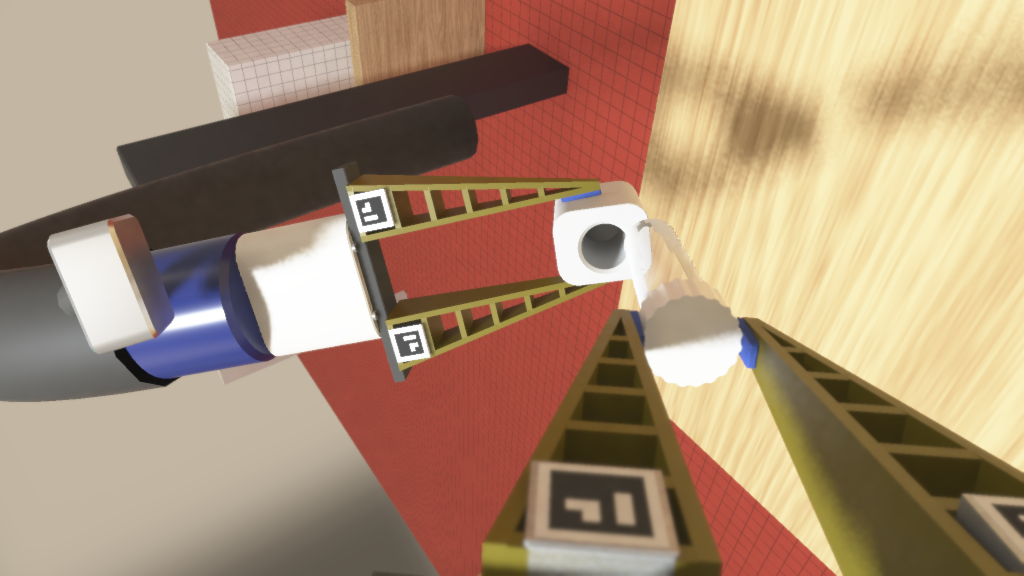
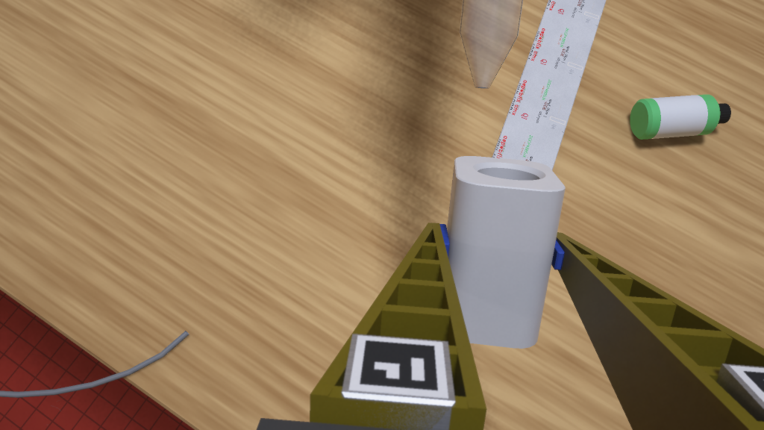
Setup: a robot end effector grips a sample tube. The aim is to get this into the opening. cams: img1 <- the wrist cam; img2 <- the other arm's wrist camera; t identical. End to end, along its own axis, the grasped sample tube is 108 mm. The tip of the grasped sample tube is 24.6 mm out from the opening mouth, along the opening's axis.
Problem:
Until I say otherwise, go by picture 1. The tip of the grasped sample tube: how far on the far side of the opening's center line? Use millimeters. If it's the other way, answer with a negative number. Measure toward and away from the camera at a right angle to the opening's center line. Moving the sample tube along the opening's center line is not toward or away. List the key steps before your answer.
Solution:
Picture 1: tip at [646, 232], opening at [605, 247]
Picture 2: tip at [482, 87], opening at [508, 170]
Let g be the gap along the axis, d the offset away from picture 1's camera, and s the offset to the right in picture 1
s ≈ 17.3 mm
In picture 1 it looks -2.6 mm out along the axis: 0.27 g + 0.96 d - 0.1 s = -2.6
In picture 2 it looks 27.1 mm out along the axis: 0.98 g + 0.07 d + 0.21 s = 27.1
Solving: g = 24.5 mm, d = -7.8 mm
Answer: -7.8
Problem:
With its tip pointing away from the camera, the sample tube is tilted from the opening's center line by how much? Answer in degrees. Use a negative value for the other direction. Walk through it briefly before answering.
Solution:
If it were straight, the sample tube would be seen about 16° from end-on
It's seen about 15° from end-on
Its tail end leans 16 - 15 = 1° nearer to the camera, so its tip points further from the camera
Answer: 1
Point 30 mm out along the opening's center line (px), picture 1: [609, 268]
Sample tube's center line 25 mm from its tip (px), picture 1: [653, 250]
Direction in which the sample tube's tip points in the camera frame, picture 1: [0.08, -0.32, 0.94]
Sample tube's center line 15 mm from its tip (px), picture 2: [487, 42]
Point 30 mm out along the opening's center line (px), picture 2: [522, 77]
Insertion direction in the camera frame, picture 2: [-0.06, 0.94, 0.32]
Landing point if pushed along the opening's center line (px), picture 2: [473, 157]
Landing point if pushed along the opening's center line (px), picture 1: [639, 218]
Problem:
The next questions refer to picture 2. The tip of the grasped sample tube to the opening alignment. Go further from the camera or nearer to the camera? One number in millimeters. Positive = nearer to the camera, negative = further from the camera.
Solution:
14.4
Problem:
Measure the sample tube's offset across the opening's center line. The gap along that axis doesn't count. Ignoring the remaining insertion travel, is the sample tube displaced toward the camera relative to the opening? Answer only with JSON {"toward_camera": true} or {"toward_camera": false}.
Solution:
{"toward_camera": false}
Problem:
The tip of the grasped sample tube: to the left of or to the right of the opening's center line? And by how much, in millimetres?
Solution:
12.5 mm left
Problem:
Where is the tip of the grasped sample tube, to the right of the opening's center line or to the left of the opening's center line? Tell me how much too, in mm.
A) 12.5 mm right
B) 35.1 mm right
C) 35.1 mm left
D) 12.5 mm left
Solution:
D
